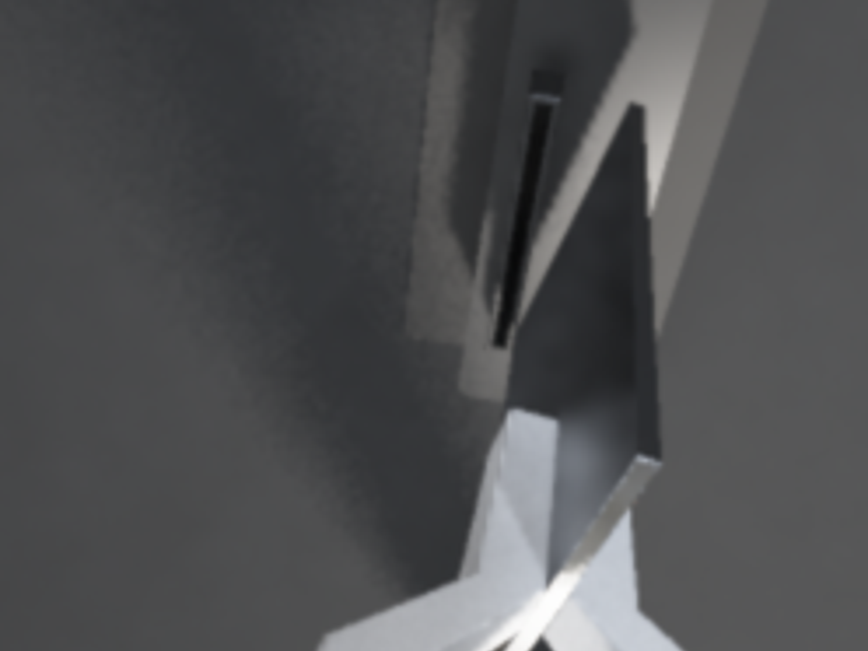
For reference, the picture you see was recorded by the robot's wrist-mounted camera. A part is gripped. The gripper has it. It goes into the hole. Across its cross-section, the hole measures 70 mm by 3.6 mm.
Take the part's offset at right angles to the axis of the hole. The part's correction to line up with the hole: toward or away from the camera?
Away
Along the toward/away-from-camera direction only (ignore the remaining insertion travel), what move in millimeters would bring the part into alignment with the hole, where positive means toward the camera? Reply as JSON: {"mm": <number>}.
{"mm": -4.5}
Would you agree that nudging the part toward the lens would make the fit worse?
Yes
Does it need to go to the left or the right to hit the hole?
left
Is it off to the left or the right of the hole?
right
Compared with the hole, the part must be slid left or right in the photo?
Left
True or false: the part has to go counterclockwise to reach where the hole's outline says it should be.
True.
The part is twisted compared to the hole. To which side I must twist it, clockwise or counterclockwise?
Counterclockwise
